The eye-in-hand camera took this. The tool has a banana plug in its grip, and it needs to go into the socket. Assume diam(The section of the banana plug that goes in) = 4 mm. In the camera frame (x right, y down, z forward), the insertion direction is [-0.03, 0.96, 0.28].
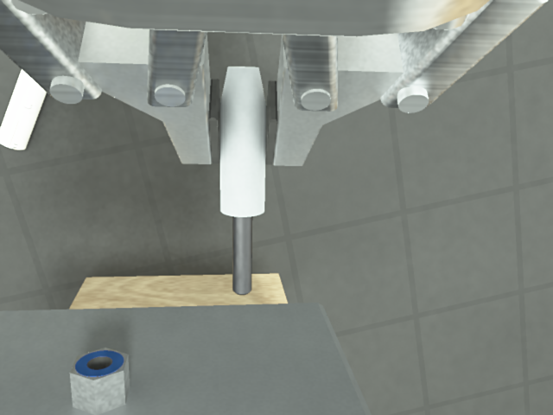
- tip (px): (242, 292)
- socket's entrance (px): (99, 363)
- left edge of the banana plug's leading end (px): (235, 292)
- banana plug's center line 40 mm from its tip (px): (243, 98)
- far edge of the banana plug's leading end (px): (241, 289)
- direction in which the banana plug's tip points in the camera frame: [-0.02, 0.96, 0.29]
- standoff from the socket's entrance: 0.0070 m
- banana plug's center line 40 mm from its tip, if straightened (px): (244, 98)
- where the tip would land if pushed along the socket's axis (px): (241, 322)
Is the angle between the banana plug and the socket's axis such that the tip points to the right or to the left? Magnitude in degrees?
right, 1 deg
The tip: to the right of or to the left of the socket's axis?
right
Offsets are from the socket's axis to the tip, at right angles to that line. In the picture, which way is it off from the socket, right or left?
right
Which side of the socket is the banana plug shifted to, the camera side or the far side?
The far side, 11.6 mm.
